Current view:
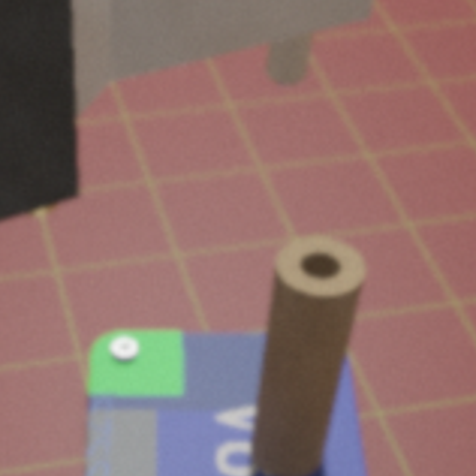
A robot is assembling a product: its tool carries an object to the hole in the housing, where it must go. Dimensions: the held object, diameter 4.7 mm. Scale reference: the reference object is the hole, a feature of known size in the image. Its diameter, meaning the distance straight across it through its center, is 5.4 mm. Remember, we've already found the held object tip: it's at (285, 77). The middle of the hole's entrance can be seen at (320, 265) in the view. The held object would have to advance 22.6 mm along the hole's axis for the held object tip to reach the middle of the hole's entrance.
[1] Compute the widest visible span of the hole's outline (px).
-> 42 px

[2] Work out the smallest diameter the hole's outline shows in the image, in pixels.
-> 27 px

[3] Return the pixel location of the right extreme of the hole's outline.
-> (341, 268)

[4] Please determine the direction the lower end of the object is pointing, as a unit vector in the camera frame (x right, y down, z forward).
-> [-0.03, 0.61, 0.79]

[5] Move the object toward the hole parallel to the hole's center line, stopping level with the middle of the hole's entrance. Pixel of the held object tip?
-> (264, 235)

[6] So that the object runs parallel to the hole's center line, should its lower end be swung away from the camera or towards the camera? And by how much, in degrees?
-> Towards, 1 degree

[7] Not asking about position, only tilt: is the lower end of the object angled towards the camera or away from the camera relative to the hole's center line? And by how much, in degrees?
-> Away, 1 degree

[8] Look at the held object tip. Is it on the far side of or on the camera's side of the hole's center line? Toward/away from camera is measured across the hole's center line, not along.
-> Far side

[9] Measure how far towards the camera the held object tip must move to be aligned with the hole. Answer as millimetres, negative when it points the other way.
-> 5
